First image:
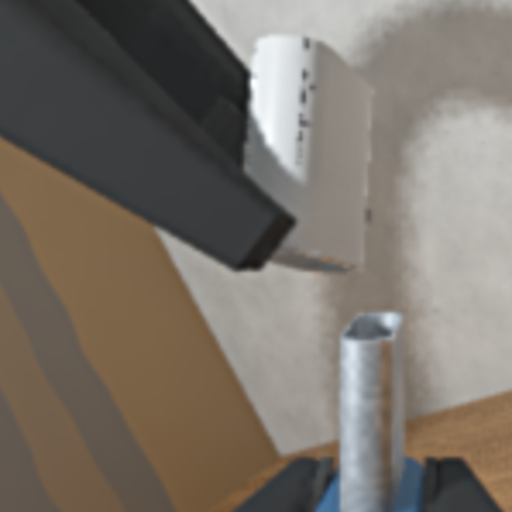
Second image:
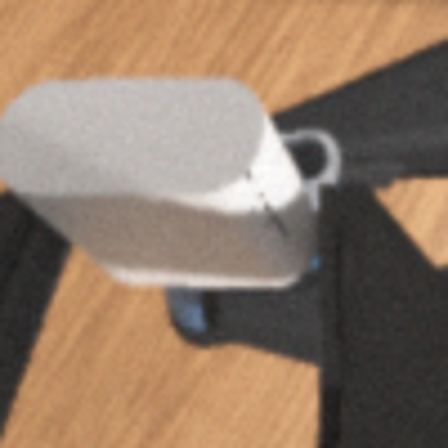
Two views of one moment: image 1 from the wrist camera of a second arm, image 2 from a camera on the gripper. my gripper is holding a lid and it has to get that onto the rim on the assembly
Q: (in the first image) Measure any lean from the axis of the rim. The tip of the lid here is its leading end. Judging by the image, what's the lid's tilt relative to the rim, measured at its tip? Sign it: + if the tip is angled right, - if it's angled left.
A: -4°
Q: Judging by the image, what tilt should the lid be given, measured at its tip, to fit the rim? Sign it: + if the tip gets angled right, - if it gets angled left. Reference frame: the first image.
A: 4°
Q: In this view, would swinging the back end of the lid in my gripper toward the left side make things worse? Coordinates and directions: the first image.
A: No
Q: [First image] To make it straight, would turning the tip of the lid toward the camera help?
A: No
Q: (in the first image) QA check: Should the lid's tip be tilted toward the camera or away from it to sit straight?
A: The tip should be tilted 13° away from the camera.
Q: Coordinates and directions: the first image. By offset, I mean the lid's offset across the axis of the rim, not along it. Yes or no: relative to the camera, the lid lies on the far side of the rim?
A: Yes
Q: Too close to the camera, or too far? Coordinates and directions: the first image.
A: Too far.
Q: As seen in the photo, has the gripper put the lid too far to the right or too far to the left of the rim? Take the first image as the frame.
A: It has put it too far to the left.
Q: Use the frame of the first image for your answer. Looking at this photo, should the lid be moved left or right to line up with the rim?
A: It should be moved right.
